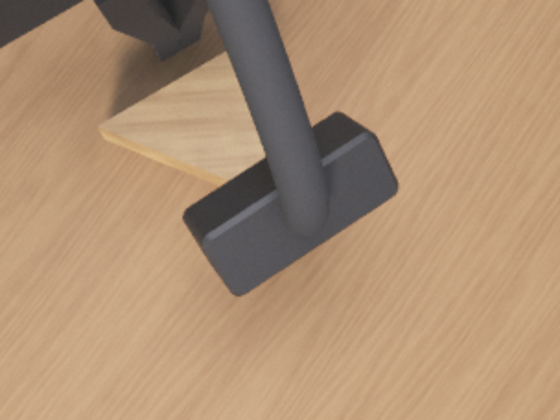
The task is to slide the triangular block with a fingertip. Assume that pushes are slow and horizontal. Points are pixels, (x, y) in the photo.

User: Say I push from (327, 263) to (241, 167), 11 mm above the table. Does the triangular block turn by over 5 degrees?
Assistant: No.
